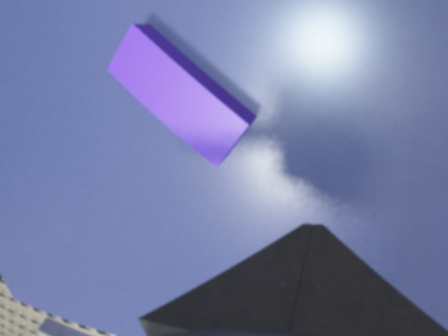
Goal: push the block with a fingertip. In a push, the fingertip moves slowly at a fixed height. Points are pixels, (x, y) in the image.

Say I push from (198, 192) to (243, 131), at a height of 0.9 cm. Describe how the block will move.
It slides, and turns counterclockwise by about 35° (seen from above).
